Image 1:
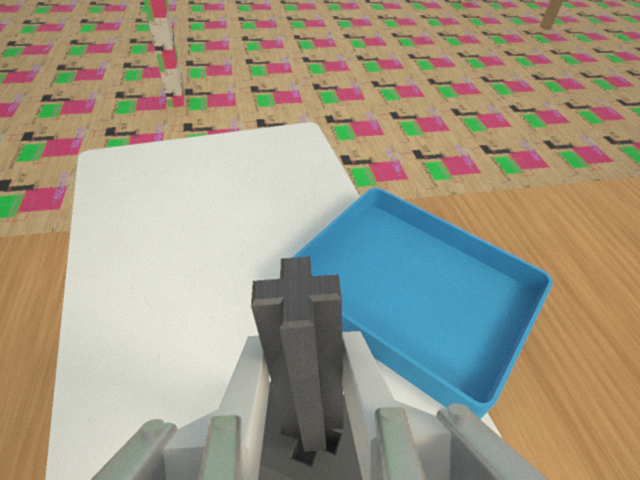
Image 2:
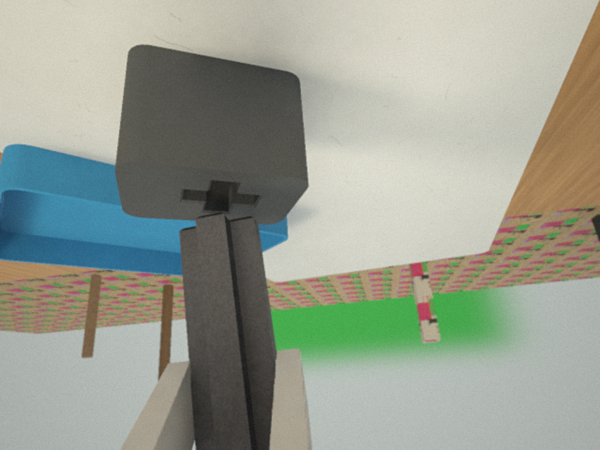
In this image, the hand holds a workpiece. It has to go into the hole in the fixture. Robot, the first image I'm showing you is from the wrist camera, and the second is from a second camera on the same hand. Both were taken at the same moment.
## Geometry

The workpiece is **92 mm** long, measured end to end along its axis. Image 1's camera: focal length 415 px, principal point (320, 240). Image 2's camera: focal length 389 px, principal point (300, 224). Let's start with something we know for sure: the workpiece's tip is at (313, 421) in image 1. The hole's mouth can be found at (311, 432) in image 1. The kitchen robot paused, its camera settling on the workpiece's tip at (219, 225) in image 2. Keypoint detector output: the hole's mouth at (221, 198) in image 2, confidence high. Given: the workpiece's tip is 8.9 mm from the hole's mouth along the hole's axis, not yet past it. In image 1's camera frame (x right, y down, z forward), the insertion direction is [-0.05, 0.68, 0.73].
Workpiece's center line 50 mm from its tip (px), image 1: (306, 363)
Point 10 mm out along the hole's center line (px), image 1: (312, 424)
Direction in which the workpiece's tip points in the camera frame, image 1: [0.04, 0.71, 0.70]
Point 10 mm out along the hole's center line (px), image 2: (221, 226)
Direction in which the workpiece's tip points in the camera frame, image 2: [-0.17, -0.94, 0.31]
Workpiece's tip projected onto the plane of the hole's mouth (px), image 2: (219, 201)
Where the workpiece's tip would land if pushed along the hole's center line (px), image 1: (313, 428)

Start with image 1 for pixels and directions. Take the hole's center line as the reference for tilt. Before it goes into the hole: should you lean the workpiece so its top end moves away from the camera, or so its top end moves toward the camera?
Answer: toward

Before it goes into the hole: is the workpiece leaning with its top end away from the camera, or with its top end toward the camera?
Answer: away

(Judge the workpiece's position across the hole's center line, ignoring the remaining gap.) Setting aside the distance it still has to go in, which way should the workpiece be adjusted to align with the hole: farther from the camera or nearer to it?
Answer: Nearer

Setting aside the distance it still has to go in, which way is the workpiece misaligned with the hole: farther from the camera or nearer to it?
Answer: Farther

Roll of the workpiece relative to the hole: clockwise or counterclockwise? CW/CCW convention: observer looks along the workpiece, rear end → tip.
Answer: Counterclockwise

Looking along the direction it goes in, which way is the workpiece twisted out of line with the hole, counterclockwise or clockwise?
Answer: It's twisted 23° counterclockwise out of line.

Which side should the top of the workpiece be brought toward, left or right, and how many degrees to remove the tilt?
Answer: Right, 6°

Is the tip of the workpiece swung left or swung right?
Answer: It's swung right.

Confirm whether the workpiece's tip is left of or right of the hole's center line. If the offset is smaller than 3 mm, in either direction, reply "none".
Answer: none

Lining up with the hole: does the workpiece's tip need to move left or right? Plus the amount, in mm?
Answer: Left, 0.6 mm
